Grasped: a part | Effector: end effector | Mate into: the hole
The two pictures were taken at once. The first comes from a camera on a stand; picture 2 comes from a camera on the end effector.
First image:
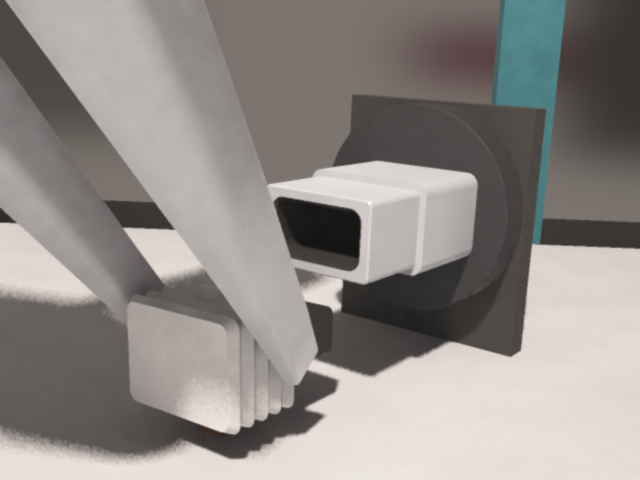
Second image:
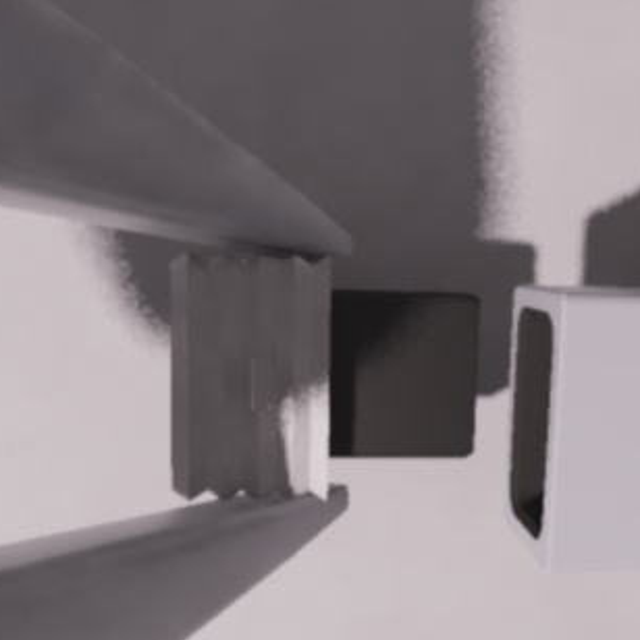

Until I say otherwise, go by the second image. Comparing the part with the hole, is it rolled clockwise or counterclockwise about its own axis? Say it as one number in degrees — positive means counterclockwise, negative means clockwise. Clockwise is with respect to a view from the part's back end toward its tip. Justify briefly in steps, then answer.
Across its tip, its midline runs from [466, 448] to [471, 296]
Matched to the hole, that would run from [465, 447] to [472, 296]
So it's rolled about 2° counterclockwise
=> 2

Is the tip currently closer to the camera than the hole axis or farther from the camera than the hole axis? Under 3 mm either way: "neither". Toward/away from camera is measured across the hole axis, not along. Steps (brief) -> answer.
The second image: tip at [468, 373], hole at [529, 420]
The first image: tip at [296, 320], hole at [314, 233]
Let g be the gap along the axis, d the offset away from the second image's camera, and s the offset downward in the second image
s ≈ -6.5 mm
In the second image it looks 9.2 mm out along the axis: 0.96 g + 0.29 d + 0.01 s = 9.2
In the first image it looks 21.1 mm across the axis (down is positive): 0.98 d + 0.18 s = 21.1
Solving: g = 2.8 mm, d = 22.7 mm
=> Farther

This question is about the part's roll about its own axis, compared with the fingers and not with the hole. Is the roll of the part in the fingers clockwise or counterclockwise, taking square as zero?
Clockwise
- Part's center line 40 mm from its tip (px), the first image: [185, 361]
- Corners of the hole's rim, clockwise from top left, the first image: [275, 198], [358, 213], [355, 269], [273, 250]
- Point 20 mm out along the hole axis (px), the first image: [263, 245]
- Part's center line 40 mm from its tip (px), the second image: [202, 370]
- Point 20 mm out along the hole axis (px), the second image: [373, 419]
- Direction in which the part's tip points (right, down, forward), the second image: [0.99, 0.01, 0.16]
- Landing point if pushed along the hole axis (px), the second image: [487, 373]
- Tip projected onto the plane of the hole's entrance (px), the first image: [303, 317]

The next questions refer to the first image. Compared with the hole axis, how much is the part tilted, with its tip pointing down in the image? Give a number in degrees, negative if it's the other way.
0
